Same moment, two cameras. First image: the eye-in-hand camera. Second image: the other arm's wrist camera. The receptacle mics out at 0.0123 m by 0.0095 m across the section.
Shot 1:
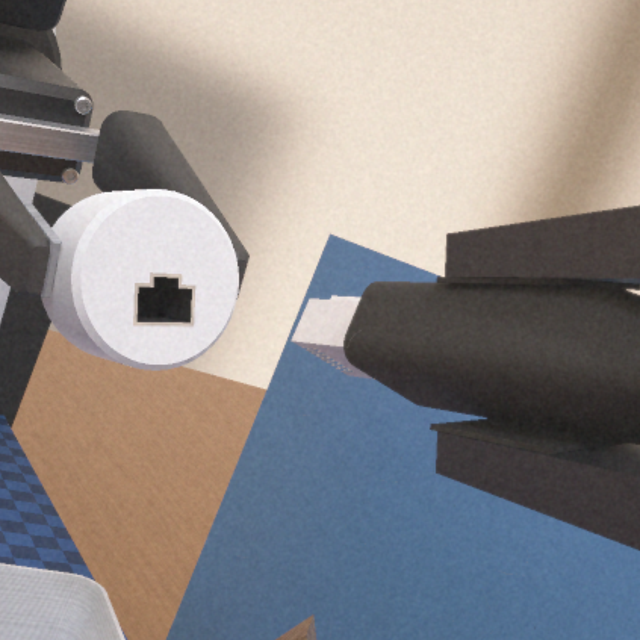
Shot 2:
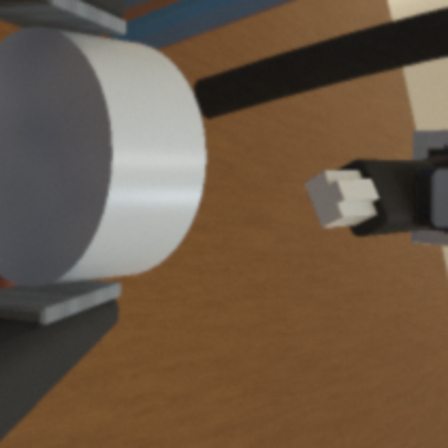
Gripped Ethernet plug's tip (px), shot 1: (328, 337)
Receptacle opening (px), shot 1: (165, 305)
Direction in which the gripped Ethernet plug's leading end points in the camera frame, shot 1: [-0.66, -0.08, 0.75]
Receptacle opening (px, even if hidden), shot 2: (104, 155)
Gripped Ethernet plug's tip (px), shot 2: (322, 199)
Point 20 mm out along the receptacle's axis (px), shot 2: (183, 157)
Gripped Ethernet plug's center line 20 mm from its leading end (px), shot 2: (368, 197)
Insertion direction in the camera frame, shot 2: [-0.68, -0.03, -0.73]
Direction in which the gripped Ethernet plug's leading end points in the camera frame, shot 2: [-0.71, -0.03, -0.70]
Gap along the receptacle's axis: 68.4 mm
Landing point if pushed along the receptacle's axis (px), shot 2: (103, 207)
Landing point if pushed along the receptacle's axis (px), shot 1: (124, 303)
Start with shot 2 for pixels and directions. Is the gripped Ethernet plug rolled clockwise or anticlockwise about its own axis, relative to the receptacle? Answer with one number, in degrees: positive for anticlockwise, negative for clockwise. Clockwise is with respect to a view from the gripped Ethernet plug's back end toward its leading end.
-26
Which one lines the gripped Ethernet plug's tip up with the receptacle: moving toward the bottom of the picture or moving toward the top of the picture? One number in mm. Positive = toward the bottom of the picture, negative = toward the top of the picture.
-8.9
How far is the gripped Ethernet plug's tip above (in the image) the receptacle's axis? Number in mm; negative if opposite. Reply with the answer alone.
-8.9
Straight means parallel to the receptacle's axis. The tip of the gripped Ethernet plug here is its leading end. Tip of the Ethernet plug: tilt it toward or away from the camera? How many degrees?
Toward, 2°
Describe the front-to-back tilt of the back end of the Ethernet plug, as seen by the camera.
Leaning toward the camera
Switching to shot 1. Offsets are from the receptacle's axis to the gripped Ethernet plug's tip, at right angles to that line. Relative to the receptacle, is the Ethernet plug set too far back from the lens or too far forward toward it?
Too far forward toward the lens, 8.9 mm.
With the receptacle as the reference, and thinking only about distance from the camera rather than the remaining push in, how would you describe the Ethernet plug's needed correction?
Further from the camera
